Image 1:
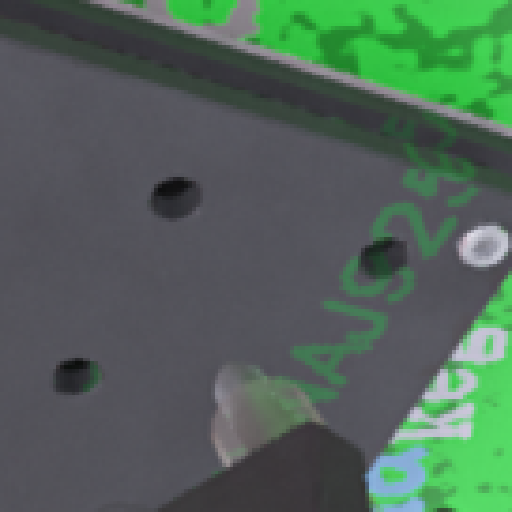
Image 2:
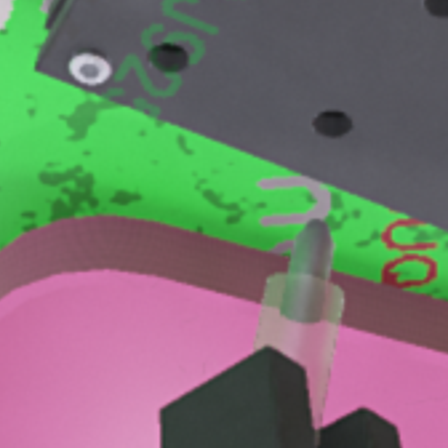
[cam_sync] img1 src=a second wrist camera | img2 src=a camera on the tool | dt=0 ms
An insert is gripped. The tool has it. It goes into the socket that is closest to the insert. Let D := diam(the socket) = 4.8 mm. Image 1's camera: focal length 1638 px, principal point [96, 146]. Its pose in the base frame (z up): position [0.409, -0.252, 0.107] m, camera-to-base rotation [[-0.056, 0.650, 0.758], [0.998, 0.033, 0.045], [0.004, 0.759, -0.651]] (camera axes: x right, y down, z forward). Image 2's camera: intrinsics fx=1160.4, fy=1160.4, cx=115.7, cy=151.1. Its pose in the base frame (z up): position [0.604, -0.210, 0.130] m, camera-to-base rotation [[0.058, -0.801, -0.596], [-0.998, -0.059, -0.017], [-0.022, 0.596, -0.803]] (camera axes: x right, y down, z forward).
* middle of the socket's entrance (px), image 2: [332, 125]
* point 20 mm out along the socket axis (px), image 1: [213, 350]
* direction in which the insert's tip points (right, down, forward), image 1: [-0.23, -0.38, 0.89]
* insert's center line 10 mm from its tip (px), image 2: [301, 307]
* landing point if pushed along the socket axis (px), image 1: [196, 235]
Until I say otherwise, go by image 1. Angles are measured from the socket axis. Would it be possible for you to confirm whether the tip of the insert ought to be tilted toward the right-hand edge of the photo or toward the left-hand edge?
It ought to be tilted toward the right-hand edge.
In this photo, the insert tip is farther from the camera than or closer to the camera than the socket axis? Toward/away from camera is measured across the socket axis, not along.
farther
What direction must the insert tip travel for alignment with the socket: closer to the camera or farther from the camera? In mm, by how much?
closer, 4.7 mm
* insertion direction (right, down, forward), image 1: [-0.11, -0.58, 0.81]
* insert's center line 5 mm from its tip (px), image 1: [250, 404]
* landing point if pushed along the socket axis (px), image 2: [320, 99]
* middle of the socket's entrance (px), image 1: [176, 199]
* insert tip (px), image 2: [318, 222]
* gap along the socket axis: 18.3 mm
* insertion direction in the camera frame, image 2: [0.13, -0.76, 0.63]
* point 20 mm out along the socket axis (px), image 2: [330, 260]
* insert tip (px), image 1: [230, 372]
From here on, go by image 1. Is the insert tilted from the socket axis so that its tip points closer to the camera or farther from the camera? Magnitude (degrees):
farther, 10.5°
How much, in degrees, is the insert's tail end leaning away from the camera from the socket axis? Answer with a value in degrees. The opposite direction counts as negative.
-10.5
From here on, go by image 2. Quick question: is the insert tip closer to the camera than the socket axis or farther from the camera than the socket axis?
closer
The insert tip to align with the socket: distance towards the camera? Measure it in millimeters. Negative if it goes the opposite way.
-4.5
